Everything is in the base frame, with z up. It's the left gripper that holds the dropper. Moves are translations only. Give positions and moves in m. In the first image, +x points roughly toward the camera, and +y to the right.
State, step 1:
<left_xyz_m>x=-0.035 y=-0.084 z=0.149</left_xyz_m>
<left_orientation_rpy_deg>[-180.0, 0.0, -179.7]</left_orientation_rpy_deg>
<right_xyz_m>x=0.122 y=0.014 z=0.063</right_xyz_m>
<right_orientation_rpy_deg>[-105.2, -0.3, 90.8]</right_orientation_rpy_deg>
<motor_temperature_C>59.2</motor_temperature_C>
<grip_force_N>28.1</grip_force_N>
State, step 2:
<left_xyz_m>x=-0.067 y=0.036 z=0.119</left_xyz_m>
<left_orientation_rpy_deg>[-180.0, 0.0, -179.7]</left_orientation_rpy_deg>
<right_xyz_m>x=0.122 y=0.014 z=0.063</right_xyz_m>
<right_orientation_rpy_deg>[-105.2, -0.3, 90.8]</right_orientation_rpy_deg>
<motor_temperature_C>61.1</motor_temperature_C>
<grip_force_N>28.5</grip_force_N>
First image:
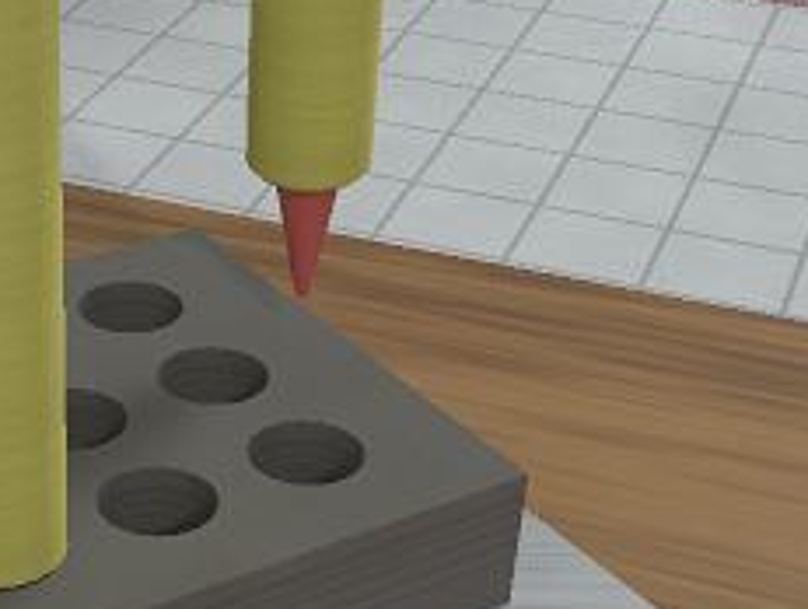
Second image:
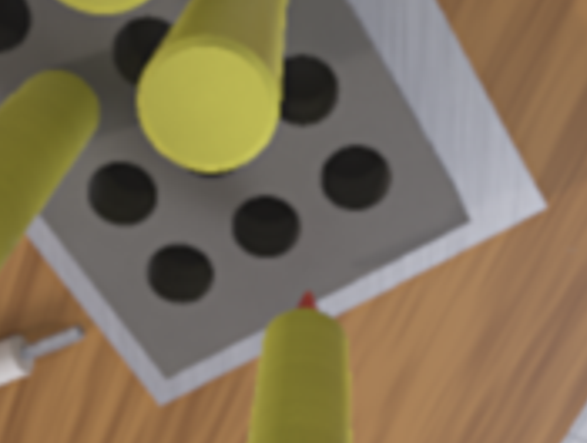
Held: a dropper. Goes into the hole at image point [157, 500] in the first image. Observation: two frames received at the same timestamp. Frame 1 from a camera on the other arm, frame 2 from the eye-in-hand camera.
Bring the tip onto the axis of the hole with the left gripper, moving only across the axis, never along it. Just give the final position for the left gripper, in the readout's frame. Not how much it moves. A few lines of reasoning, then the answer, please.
Now at x=-0.067 y=0.036 z=0.119
Move by x=0.039 y=-0.020 z=0.000
x: -0.067 + 0.039 = -0.028
y: 0.036 - 0.020 = 0.016
z: 0.119 + 0.000 = 0.119
Answer: x=-0.028 y=0.016 z=0.119
